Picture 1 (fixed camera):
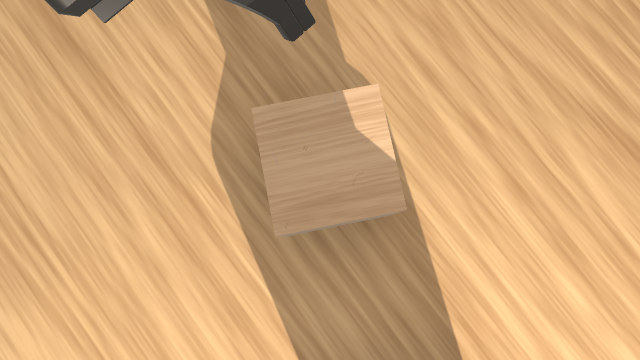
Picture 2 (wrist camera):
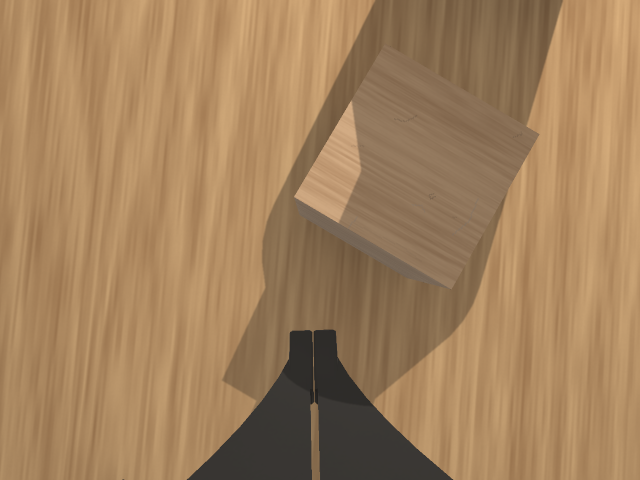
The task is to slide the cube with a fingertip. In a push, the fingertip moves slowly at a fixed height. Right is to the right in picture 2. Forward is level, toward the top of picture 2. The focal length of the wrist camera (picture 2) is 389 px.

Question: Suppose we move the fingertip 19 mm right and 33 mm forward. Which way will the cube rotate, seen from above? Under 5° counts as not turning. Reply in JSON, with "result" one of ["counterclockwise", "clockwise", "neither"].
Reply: {"result": "neither"}

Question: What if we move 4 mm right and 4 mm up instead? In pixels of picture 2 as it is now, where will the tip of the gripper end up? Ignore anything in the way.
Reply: (326, 340)

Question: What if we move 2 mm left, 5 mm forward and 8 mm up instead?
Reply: (304, 324)
